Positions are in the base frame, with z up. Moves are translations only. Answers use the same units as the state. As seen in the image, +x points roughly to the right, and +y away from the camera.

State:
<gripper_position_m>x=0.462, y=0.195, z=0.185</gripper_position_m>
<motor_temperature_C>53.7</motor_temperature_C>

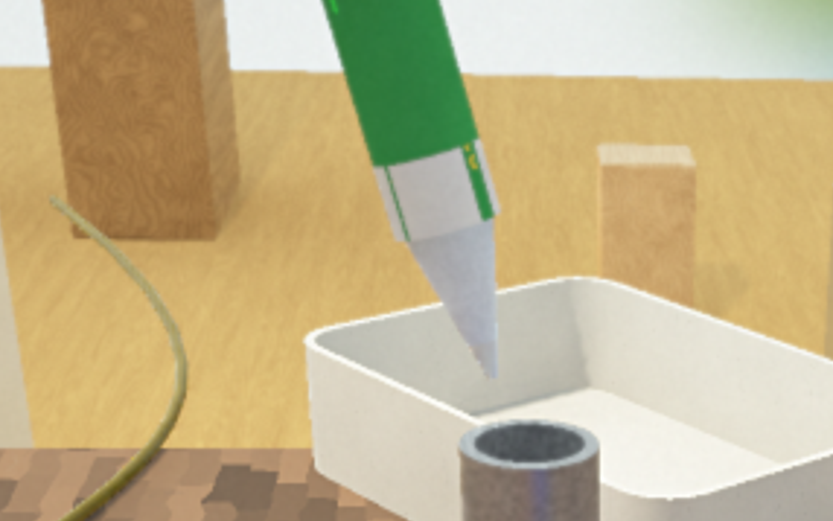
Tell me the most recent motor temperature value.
53.7 C
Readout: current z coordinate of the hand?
0.185
